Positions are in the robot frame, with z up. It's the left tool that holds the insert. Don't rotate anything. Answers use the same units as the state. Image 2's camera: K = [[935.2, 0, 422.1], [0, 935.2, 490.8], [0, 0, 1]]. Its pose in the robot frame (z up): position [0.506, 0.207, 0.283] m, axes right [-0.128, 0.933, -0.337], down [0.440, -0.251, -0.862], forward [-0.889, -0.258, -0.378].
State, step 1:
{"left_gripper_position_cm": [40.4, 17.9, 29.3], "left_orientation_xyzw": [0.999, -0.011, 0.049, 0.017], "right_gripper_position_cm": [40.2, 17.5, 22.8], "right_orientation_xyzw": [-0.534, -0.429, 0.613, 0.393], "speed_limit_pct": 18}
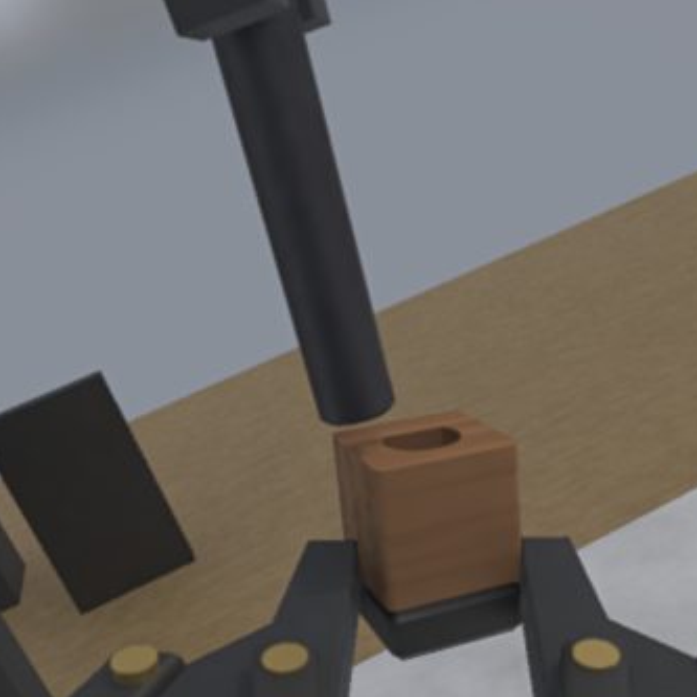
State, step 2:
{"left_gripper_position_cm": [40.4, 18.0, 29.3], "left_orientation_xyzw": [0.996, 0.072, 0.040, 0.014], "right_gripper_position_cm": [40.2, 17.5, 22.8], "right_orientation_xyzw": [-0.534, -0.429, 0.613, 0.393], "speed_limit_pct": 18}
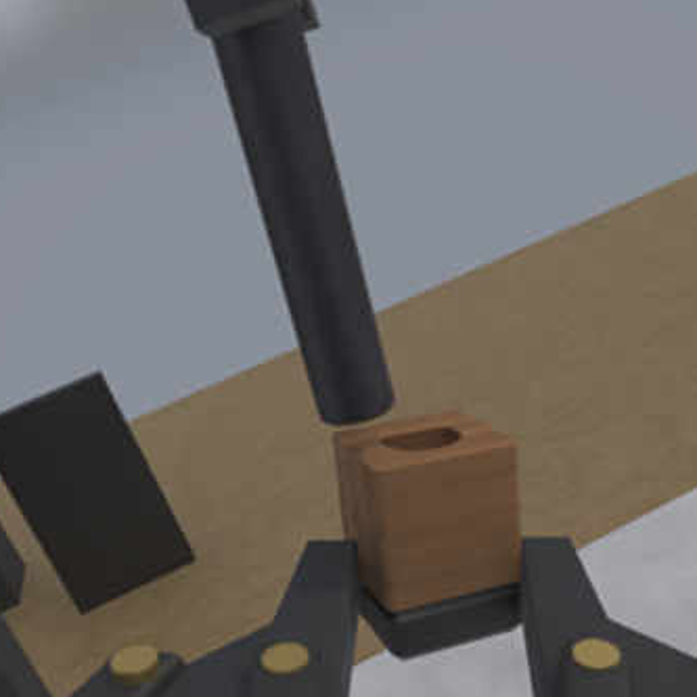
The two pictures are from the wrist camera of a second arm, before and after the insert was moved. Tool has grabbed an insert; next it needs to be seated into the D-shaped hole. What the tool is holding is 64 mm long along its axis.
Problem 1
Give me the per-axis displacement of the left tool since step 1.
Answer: [0.0, 0.1, 0.0]
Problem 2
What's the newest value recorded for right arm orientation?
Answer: [-0.534, -0.429, 0.613, 0.393]
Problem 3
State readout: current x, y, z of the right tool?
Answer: [40.2, 17.5, 22.8]
